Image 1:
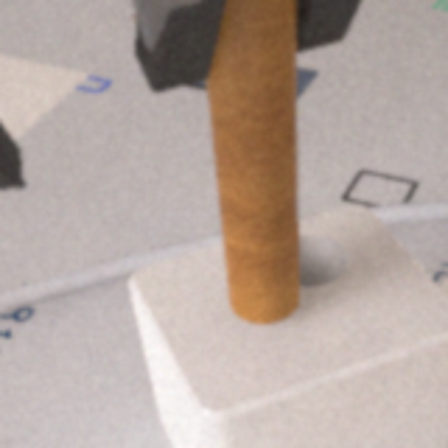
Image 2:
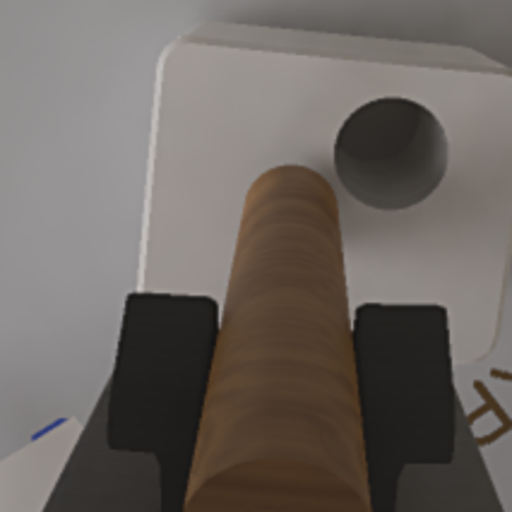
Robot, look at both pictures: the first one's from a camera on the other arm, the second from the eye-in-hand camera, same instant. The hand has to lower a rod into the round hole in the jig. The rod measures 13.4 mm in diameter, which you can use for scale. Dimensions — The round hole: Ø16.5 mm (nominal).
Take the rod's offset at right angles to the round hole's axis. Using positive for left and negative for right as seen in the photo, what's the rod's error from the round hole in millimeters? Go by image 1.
+9 mm
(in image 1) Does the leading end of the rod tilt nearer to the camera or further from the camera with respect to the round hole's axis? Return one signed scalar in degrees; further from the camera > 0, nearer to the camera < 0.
2.9
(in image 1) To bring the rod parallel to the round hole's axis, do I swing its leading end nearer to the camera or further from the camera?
nearer
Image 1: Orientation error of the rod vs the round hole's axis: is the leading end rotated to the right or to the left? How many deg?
left, 1.3°
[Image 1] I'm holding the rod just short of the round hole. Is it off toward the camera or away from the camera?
It's off toward the camera.
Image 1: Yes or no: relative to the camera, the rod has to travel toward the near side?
No
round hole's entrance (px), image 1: (308, 259)
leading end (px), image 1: (264, 299)
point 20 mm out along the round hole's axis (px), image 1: (305, 170)
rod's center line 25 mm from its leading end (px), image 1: (257, 186)
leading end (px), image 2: (290, 210)
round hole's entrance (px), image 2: (391, 154)
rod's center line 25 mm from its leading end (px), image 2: (288, 267)
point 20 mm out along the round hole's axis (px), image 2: (404, 181)
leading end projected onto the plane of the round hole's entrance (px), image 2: (291, 207)
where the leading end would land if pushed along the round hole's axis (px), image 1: (265, 307)
